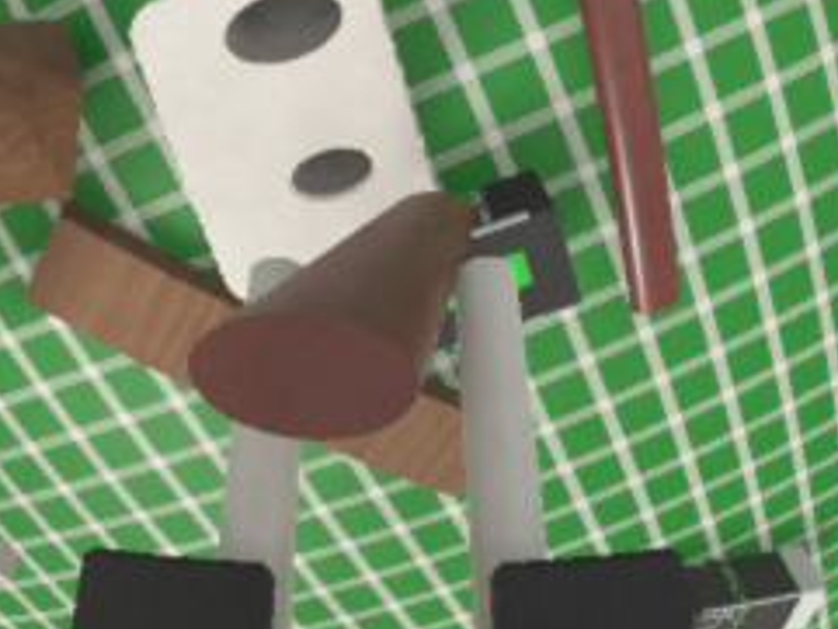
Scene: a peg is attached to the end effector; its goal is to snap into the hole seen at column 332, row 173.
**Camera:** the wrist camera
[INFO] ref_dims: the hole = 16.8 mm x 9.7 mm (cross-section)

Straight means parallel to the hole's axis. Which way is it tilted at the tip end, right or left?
right
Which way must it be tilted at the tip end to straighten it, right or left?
left
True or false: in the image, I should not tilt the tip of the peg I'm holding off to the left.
False
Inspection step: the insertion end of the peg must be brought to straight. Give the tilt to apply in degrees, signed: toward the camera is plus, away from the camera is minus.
19°
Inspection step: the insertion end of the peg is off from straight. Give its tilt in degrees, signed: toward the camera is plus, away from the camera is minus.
-19°
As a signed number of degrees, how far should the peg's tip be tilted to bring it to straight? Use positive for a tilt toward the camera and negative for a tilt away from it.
+19°
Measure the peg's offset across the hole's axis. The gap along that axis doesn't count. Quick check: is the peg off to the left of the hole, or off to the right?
It's off to the right.
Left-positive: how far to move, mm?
19 mm
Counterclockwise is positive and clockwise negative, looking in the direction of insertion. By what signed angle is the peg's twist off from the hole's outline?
-17°
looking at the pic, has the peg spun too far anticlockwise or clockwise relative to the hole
clockwise
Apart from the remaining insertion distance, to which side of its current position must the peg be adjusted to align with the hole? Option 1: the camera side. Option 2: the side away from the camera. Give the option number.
1
